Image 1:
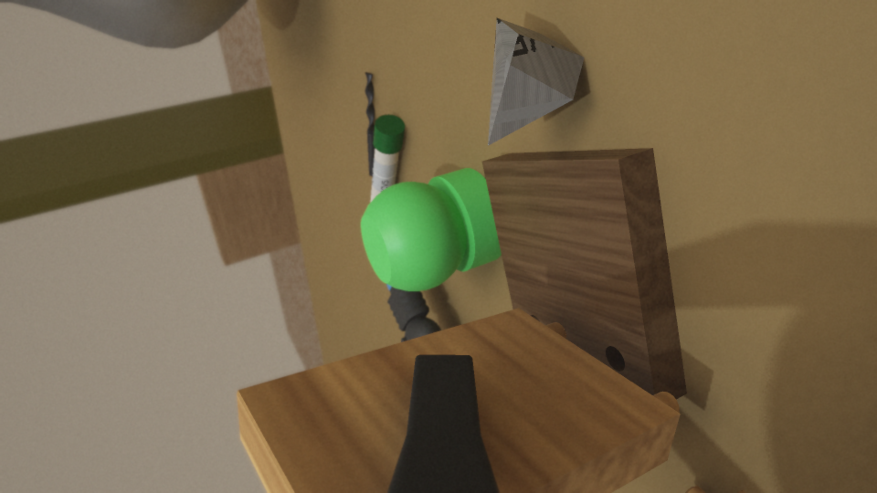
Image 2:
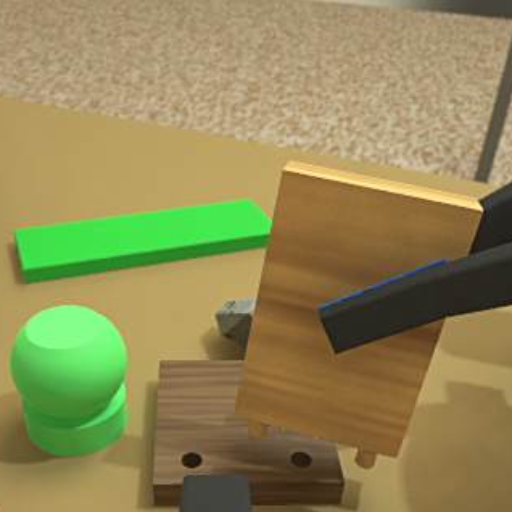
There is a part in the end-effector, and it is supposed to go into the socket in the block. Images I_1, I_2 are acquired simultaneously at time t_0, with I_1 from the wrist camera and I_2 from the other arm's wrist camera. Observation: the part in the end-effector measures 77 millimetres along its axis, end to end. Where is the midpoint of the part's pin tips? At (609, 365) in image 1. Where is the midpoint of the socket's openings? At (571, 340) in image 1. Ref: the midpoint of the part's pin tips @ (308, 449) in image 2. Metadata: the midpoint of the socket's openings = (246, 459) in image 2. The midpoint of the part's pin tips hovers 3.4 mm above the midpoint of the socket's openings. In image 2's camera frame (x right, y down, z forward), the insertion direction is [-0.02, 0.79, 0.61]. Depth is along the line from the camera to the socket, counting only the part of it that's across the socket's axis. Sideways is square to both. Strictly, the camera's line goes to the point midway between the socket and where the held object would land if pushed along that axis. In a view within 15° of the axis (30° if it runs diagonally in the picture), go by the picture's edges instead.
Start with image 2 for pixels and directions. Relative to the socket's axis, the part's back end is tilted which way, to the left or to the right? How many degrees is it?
right, 6°
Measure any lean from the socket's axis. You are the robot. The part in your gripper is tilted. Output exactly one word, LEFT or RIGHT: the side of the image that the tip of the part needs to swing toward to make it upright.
RIGHT
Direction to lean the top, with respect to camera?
Toward the camera.
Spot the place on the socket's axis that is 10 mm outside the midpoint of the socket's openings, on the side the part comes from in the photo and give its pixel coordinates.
(248, 434)
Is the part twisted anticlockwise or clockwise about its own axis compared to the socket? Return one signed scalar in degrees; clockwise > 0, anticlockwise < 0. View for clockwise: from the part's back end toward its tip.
16
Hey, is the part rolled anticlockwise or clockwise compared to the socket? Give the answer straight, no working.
clockwise
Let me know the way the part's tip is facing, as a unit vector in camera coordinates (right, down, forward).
[-0.15, 0.87, 0.47]
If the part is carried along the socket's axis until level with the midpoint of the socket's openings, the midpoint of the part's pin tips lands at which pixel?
(307, 458)
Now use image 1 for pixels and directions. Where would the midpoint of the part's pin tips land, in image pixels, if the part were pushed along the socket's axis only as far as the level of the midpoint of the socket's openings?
(620, 359)
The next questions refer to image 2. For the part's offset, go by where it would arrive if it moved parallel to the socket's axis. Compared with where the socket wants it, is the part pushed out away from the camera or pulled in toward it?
Pushed out
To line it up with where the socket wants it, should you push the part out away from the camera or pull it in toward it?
Pull in
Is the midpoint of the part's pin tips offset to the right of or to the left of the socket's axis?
right
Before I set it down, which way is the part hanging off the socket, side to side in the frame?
Right
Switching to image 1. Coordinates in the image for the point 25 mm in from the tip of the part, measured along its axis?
(528, 398)
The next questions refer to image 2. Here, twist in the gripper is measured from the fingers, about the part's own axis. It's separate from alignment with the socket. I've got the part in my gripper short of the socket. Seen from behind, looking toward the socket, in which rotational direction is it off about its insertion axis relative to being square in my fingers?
Clockwise
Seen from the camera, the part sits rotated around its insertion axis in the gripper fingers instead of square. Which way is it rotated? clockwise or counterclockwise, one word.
clockwise
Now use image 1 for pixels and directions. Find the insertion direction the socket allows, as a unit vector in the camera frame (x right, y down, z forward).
[0.87, -0.30, 0.38]
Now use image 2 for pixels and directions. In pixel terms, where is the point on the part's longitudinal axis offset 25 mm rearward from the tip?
(329, 375)
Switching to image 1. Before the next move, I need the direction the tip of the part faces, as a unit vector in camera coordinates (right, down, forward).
[0.83, -0.16, 0.53]
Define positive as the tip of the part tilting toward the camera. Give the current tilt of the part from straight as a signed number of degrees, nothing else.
-12
